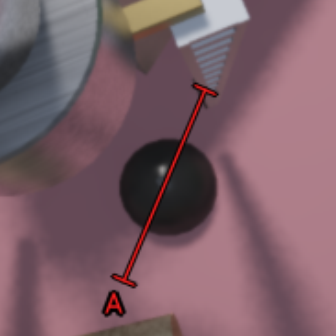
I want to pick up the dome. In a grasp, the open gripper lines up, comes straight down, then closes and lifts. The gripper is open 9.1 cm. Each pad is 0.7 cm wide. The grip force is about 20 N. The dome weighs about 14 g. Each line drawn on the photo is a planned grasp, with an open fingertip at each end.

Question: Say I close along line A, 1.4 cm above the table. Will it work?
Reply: No
